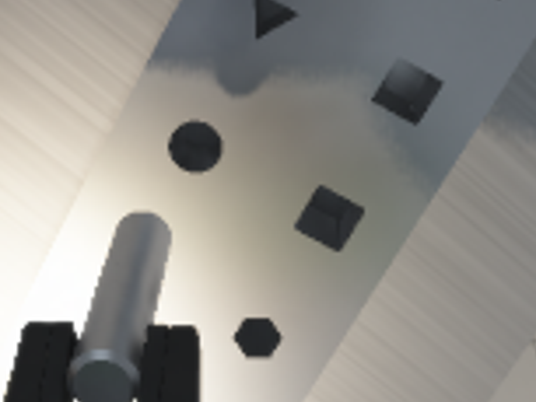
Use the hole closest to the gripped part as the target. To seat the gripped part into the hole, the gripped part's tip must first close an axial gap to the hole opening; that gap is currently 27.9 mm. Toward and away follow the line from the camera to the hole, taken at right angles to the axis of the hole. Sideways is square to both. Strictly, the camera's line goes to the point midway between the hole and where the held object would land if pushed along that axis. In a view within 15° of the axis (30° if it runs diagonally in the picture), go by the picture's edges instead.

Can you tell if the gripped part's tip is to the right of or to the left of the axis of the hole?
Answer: Left
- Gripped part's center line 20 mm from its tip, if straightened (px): x=118, y=293
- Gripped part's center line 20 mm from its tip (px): x=126, y=298
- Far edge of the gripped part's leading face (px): x=135, y=255
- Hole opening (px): x=195, y=147
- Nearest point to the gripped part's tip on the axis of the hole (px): x=171, y=205
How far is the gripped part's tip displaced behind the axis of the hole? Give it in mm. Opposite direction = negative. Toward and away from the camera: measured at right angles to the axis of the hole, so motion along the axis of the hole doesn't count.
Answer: +5.5
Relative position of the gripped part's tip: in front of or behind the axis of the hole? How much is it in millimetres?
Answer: 5.5 mm behind
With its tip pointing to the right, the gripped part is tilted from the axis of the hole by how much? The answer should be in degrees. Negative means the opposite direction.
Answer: -3
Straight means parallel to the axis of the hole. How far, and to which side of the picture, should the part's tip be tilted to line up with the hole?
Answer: 3° to the right
